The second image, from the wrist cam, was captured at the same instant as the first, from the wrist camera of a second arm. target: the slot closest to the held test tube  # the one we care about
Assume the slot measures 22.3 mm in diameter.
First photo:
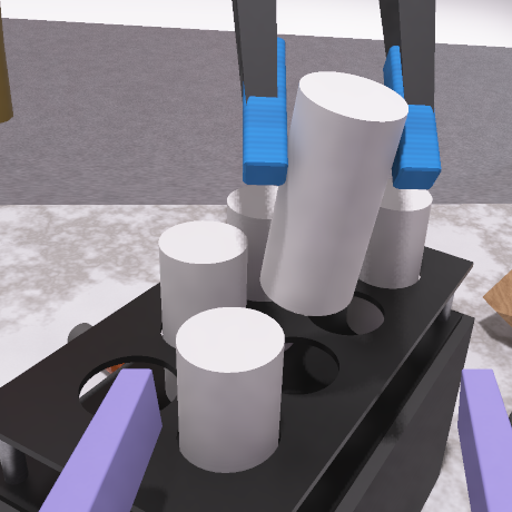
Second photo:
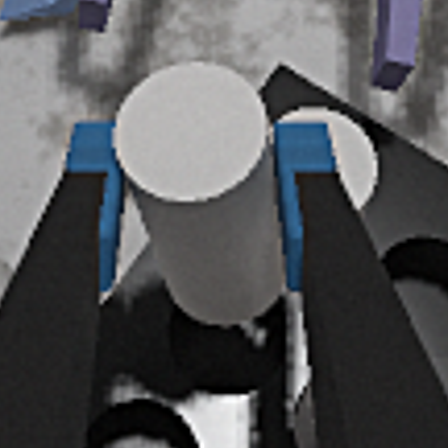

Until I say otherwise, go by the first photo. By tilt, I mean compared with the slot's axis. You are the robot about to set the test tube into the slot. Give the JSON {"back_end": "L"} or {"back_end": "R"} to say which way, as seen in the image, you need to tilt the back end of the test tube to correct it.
{"back_end": "L"}
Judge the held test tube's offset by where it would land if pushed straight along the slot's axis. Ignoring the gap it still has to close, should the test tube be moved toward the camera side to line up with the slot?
No
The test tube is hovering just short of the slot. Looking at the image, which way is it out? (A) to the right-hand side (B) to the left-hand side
A
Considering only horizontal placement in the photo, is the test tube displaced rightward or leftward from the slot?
It's displaced rightward.
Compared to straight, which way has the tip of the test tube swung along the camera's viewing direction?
Away from the camera
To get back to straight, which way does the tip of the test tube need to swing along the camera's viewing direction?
Toward the camera
